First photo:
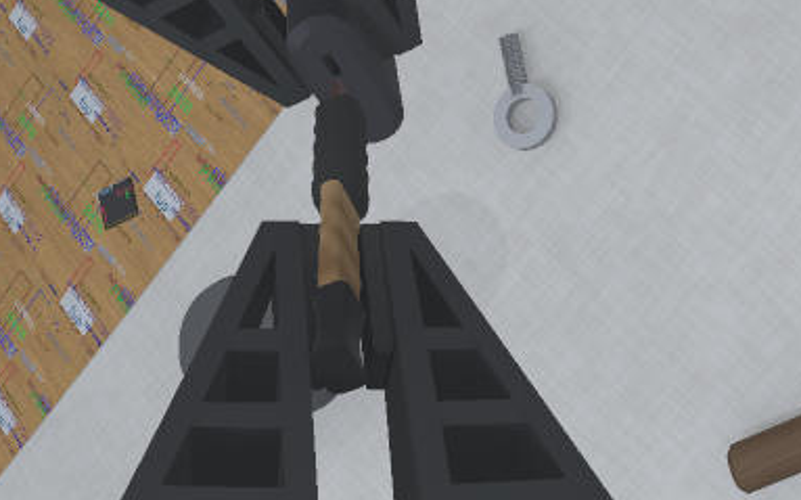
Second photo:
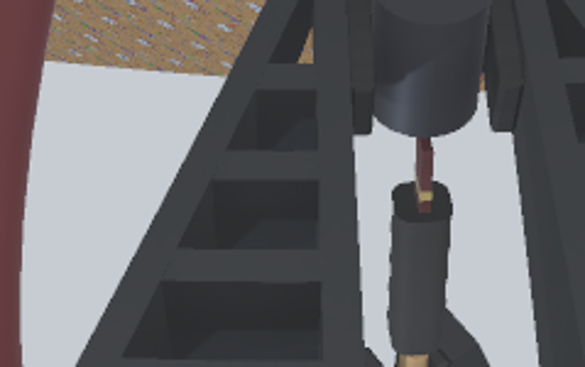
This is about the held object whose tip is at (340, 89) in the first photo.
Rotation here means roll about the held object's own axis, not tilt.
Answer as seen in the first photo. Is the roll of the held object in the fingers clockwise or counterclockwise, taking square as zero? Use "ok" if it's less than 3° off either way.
counterclockwise
